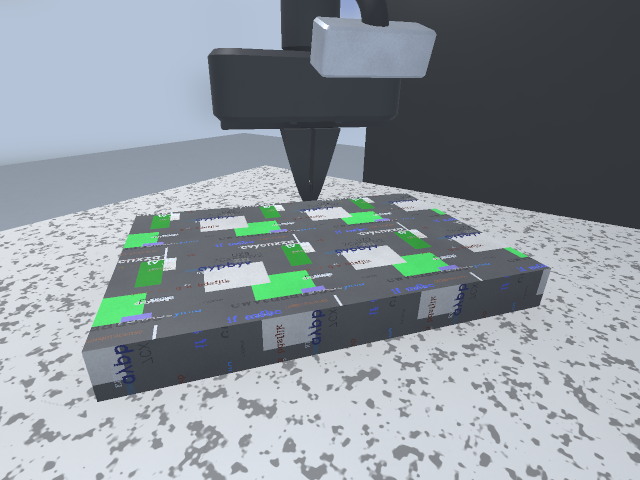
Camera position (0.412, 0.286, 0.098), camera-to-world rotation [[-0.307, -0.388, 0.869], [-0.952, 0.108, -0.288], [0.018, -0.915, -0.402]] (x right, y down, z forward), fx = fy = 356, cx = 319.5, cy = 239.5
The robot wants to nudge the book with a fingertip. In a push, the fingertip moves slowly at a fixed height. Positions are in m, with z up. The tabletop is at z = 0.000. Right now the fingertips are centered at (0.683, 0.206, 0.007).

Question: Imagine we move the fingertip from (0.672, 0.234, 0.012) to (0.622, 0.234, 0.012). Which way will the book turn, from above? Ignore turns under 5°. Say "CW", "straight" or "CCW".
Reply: straight
